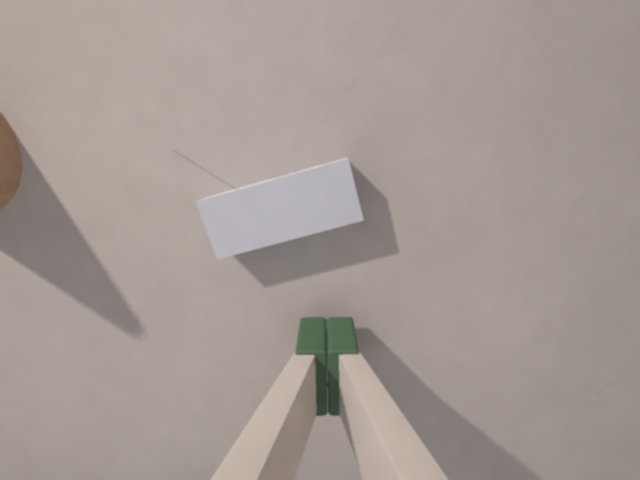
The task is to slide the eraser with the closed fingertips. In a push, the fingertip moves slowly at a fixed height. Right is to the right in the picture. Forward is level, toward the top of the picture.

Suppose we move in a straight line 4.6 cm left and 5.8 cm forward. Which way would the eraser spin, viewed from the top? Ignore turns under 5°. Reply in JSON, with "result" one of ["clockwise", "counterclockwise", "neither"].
{"result": "clockwise"}

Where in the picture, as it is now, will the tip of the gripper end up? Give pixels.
[202, 205]
